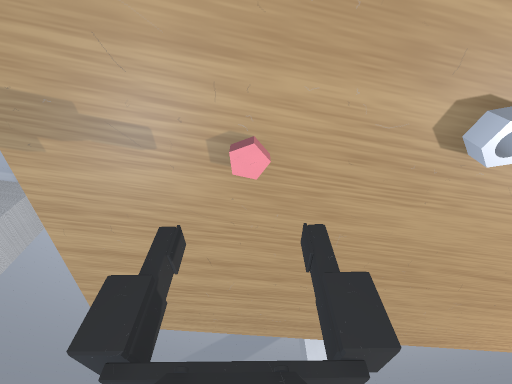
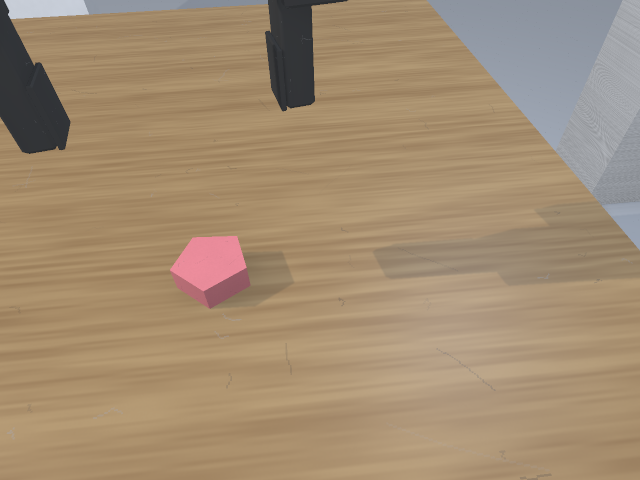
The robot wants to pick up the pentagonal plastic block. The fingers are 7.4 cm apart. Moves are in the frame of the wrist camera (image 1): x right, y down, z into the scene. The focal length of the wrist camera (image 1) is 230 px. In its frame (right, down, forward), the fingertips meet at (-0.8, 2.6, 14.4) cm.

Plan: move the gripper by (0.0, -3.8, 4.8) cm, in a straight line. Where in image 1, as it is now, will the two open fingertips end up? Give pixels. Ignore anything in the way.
(201, 177) and (290, 176)

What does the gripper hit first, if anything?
Nothing
